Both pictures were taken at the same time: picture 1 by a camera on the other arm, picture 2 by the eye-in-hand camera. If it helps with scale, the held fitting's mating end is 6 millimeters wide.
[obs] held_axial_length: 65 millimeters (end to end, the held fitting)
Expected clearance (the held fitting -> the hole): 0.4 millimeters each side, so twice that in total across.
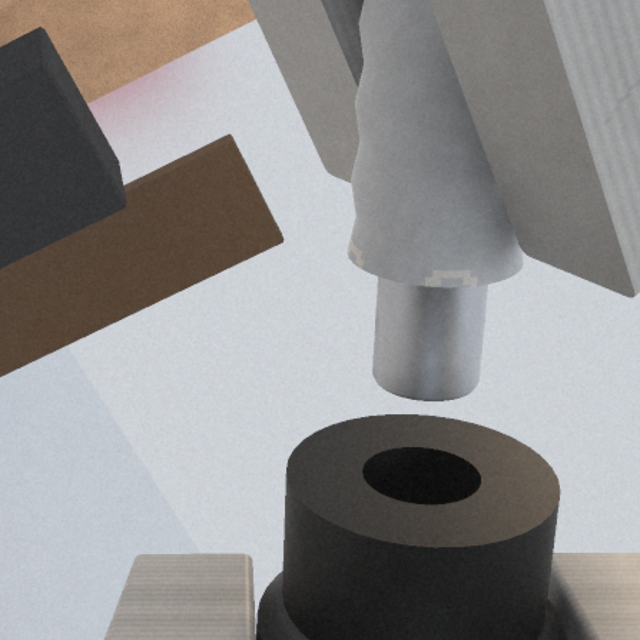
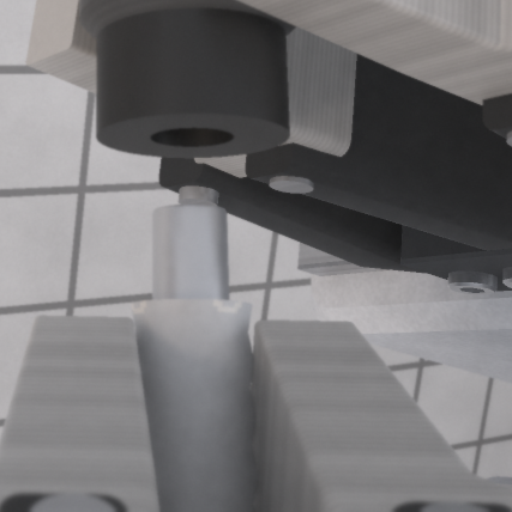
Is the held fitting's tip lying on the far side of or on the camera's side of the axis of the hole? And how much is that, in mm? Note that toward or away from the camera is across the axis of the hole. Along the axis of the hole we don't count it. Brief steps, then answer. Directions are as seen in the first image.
The first image: tip at (425, 379), hole at (421, 474)
The second image: tip at (189, 210), hole at (192, 137)
Let g be the gap along the axis, d the offset away from the first image's camera, and s the offset to the right in the first image
s ≈ -0.2 mm
In the first image it looks 5.4 mm out along the axis: 0.88 g + 0.48 d = 5.4
In the second image it looks 5.9 mm out along the axis: 0.97 g - 0.18 d - 0.15 s = 5.9
Solving: g = 6.1 mm, d = 0.1 mm
=> 0.1 mm to the far side
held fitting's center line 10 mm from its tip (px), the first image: (438, 212)
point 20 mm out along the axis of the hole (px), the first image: (446, 142)
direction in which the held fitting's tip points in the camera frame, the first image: [0.00, 0.92, 0.39]
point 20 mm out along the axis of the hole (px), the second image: (196, 389)
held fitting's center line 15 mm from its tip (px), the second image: (192, 403)
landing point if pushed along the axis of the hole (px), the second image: (188, 137)
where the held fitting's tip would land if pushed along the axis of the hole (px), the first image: (418, 472)
